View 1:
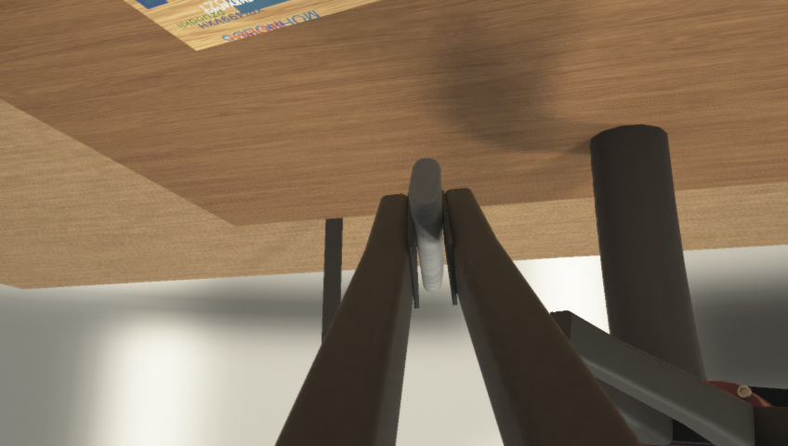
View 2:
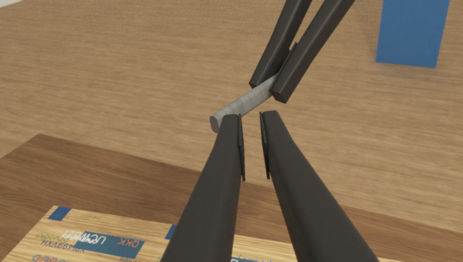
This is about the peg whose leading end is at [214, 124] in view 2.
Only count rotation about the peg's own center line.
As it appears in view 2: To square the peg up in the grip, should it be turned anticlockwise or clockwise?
clockwise
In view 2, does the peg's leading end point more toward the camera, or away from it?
toward
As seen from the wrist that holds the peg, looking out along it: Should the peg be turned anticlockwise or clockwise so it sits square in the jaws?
anticlockwise
